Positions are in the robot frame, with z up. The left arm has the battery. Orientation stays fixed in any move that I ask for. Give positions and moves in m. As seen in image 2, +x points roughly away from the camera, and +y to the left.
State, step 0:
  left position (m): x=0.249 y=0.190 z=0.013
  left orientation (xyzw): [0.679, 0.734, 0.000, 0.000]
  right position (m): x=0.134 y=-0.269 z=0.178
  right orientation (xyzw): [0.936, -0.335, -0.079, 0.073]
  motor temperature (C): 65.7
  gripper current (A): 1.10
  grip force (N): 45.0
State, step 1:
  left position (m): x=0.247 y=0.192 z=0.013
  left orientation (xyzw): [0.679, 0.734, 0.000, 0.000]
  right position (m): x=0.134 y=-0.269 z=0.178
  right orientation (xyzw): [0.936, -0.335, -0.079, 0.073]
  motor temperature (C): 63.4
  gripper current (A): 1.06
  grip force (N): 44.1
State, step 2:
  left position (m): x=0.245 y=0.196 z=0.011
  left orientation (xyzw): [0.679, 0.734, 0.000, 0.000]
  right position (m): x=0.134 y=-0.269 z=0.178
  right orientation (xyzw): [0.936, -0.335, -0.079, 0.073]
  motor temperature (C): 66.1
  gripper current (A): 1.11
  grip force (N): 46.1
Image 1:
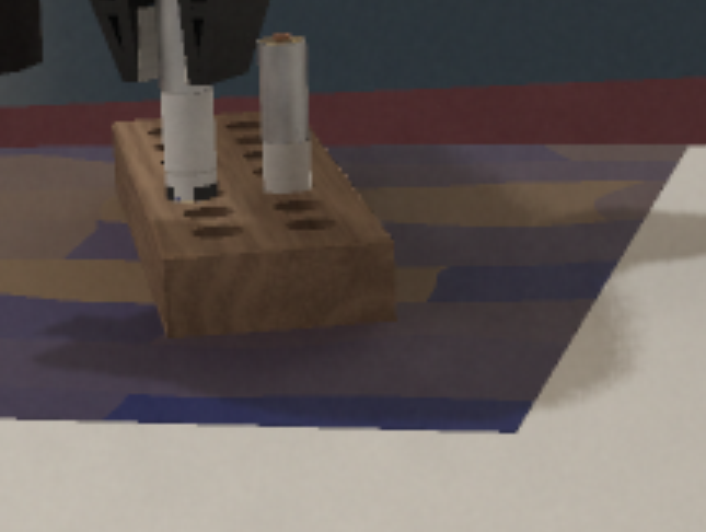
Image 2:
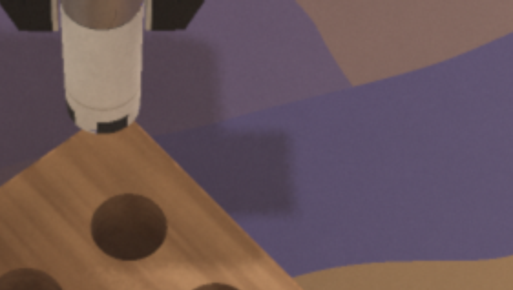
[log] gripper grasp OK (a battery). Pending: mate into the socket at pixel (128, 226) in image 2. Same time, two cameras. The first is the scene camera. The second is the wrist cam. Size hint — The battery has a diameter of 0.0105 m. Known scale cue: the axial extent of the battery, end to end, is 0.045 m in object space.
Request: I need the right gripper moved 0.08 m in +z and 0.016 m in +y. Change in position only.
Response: x=0.000 y=0.016 z=0.080

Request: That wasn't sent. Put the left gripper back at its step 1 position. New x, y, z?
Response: x=0.247 y=0.192 z=0.013

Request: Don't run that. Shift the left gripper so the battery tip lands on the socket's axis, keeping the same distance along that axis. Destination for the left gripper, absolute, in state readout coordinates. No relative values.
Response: x=0.231 y=0.191 z=0.011
